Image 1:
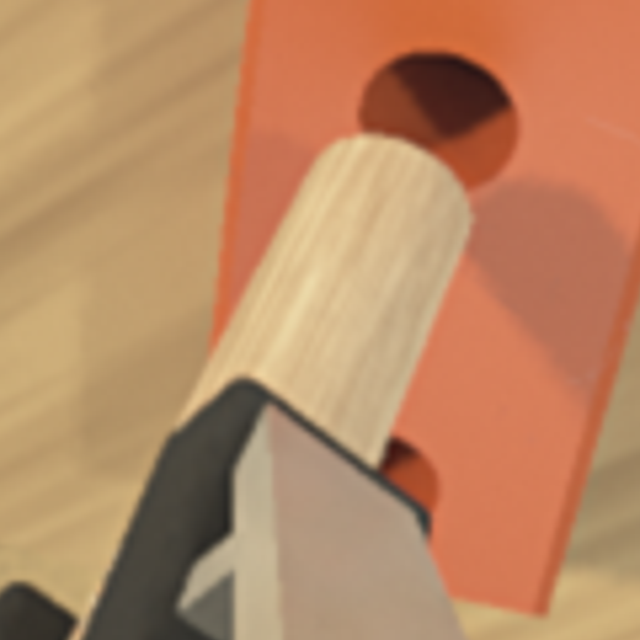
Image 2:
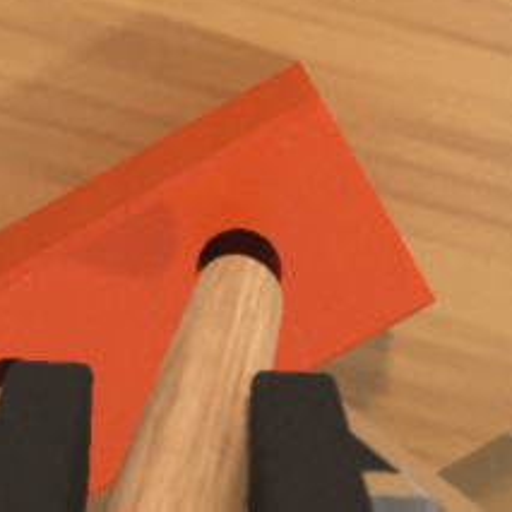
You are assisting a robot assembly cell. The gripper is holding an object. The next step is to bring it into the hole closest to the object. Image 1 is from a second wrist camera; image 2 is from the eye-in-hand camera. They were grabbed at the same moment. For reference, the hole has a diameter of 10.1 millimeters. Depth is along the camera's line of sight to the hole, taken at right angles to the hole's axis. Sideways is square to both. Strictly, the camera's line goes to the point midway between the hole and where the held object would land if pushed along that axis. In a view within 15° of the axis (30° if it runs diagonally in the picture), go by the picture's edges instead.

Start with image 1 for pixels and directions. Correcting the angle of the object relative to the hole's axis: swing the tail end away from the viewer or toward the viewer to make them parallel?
Toward
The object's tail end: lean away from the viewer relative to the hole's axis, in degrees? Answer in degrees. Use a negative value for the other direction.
+10
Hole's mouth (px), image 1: (438, 123)
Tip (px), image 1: (388, 204)
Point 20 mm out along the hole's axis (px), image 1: (371, 317)
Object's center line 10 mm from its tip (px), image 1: (332, 326)
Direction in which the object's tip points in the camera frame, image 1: [0.15, -0.61, 0.78]
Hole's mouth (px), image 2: (238, 271)
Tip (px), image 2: (237, 300)
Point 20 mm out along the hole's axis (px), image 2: (249, 359)
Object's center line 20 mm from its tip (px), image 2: (207, 404)
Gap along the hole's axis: 0.97 cm
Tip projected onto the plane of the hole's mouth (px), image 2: (233, 263)
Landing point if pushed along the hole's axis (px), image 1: (420, 119)
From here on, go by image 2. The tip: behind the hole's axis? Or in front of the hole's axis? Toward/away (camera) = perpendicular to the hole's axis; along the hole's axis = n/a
In front
